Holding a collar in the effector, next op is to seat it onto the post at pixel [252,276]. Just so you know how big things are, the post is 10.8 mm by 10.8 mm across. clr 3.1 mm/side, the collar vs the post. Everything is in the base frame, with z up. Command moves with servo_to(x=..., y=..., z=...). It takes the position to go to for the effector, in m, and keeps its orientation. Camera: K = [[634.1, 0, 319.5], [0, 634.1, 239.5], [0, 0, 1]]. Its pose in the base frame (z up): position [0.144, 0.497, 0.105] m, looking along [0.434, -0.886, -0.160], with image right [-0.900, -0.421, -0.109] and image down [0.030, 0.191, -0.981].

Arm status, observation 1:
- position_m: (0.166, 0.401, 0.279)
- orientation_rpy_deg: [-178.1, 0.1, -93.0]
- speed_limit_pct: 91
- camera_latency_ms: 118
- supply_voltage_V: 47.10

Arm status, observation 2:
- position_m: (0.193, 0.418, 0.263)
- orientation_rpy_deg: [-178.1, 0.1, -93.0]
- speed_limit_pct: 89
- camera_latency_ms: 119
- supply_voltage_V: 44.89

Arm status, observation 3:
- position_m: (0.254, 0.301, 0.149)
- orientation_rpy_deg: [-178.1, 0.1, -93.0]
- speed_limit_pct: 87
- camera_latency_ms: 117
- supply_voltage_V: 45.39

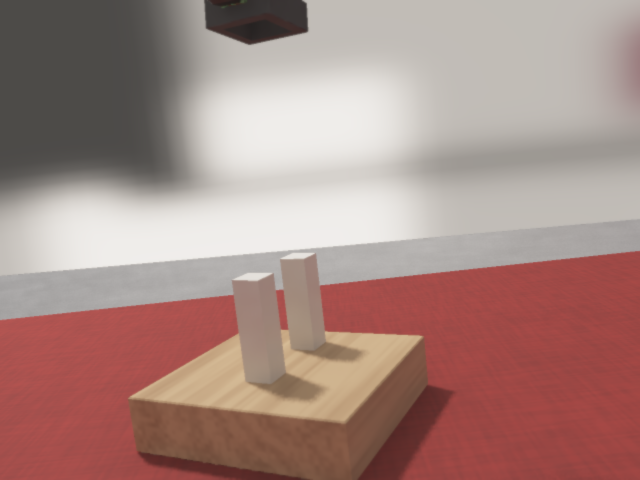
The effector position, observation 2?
(0.193, 0.418, 0.263)
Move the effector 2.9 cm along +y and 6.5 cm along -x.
servo_to(x=0.189, y=0.330, z=0.149)
